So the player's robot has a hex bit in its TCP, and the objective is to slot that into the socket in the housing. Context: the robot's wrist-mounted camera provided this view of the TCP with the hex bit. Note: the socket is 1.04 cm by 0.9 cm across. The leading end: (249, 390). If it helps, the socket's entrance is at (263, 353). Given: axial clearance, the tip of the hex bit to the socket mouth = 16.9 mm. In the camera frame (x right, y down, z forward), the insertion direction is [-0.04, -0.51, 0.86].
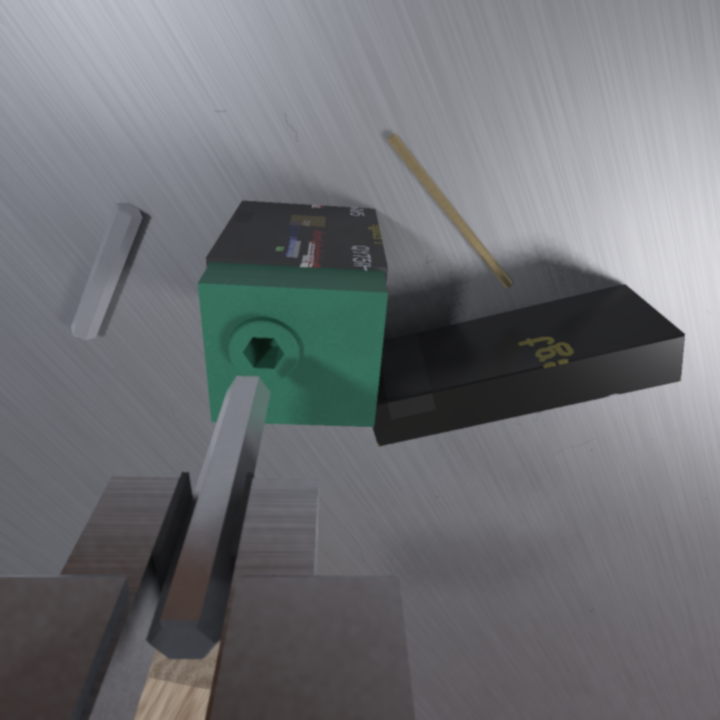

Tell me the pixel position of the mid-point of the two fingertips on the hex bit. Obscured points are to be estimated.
(221, 501)
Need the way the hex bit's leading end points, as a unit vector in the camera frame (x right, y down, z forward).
[-0.04, -0.51, 0.86]
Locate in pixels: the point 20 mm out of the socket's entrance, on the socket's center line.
(251, 400)
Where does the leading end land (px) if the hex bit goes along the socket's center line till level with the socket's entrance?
(259, 351)
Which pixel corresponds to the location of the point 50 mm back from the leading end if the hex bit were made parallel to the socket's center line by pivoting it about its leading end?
(194, 598)
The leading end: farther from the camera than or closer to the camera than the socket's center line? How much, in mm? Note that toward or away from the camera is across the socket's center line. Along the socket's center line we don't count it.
0 mm
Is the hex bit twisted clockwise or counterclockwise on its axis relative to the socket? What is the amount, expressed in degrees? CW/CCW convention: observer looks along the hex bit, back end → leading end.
Counterclockwise, 1°
